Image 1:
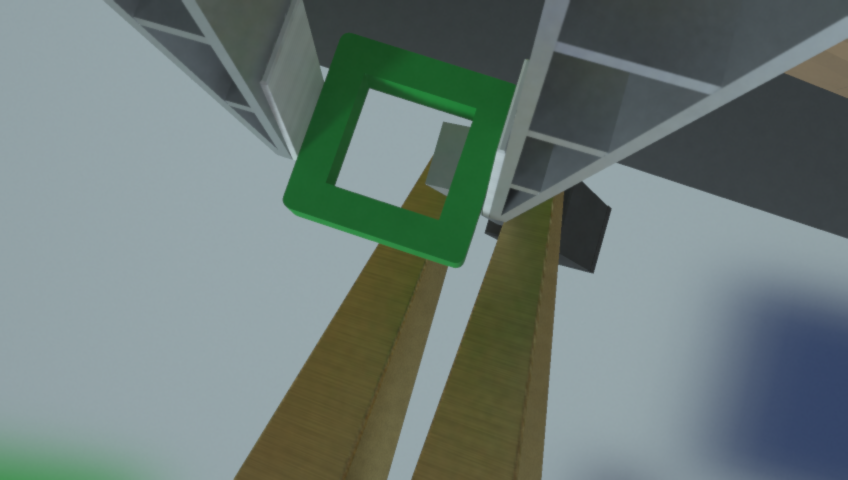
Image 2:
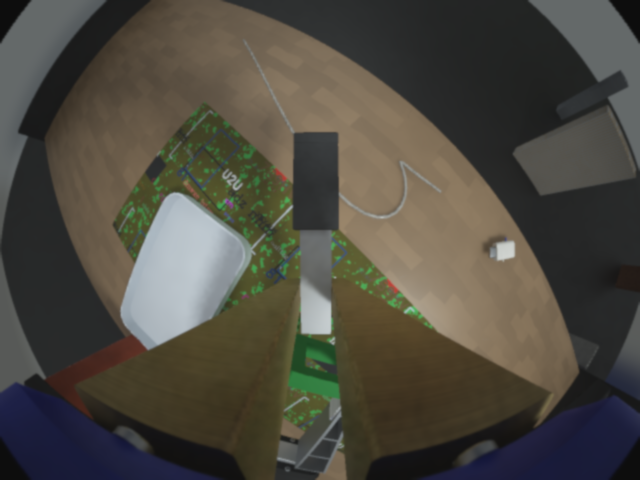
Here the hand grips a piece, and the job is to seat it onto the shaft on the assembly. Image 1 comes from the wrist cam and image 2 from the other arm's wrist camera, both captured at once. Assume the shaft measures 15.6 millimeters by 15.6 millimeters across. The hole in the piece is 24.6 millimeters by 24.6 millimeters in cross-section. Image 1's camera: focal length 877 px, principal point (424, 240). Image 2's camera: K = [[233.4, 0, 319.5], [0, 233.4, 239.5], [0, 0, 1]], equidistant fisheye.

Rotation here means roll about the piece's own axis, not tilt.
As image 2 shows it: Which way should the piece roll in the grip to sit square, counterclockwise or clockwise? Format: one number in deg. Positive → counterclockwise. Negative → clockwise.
-2
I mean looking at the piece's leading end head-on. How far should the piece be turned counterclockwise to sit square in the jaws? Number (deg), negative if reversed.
-2
